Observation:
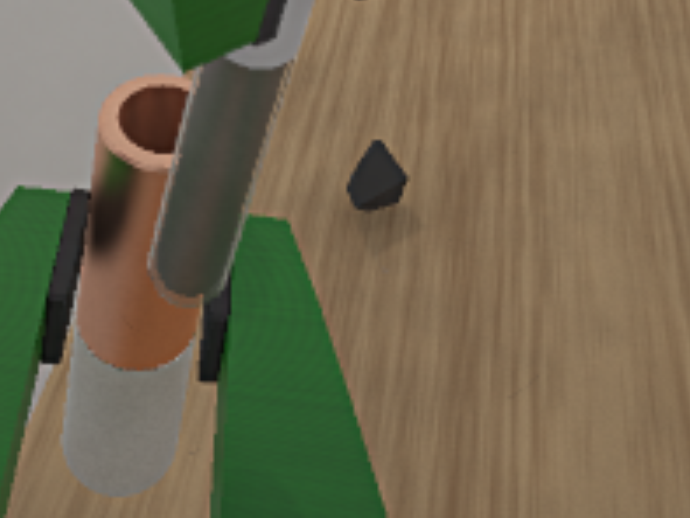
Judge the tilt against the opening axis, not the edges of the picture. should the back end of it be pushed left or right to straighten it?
left
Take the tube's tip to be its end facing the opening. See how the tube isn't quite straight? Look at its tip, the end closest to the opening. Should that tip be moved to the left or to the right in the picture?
Right
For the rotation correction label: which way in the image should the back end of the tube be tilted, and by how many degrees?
Left, 4°
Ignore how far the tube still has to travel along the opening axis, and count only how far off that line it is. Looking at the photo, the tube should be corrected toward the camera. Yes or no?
No
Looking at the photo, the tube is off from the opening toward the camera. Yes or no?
Yes
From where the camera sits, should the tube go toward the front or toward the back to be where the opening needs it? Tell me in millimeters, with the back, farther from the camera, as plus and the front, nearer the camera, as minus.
+22.0 mm
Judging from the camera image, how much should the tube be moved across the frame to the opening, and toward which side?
4.7 mm toward the left
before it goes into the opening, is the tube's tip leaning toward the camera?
no
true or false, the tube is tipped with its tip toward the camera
false
